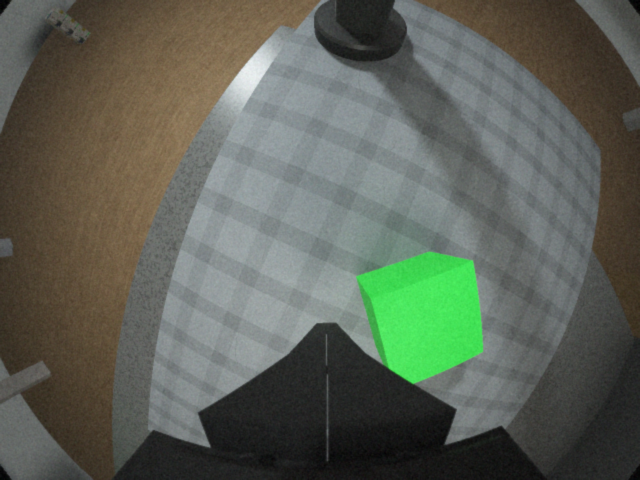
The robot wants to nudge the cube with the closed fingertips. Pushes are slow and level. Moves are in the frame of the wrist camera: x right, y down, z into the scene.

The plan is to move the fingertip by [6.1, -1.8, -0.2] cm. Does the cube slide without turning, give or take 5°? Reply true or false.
false
